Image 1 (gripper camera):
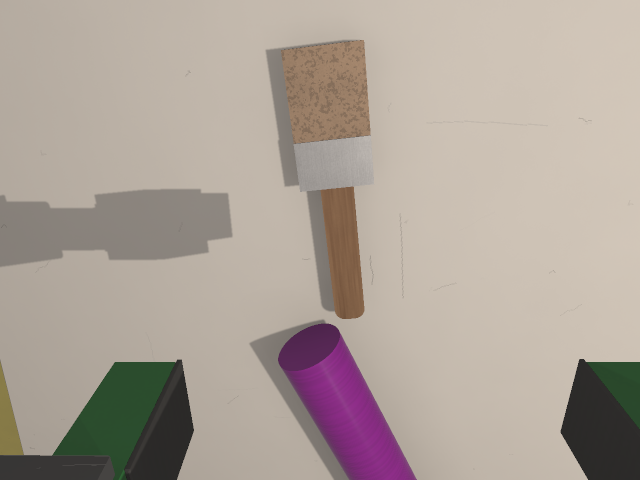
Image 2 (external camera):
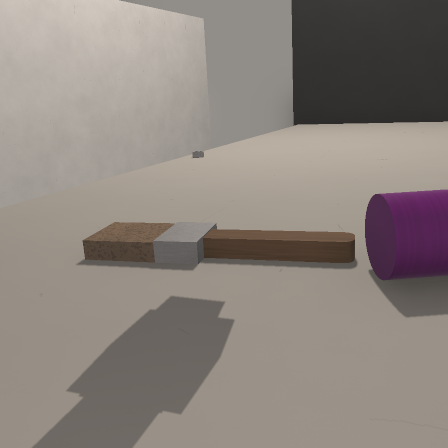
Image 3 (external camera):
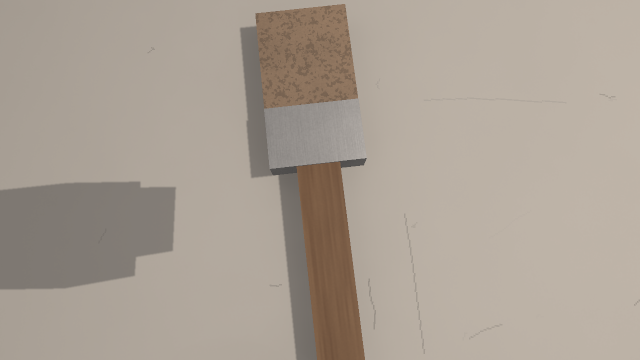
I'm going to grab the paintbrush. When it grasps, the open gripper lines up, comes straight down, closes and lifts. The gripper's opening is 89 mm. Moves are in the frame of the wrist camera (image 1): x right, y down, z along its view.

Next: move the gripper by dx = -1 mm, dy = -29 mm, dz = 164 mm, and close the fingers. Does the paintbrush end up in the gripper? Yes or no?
Yes

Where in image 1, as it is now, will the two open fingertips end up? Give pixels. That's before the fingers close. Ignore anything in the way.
[265, 254] and [415, 252]

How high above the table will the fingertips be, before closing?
3 mm

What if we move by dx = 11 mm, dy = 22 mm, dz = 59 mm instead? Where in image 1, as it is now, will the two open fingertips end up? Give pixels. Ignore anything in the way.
[265, 400] and [510, 401]
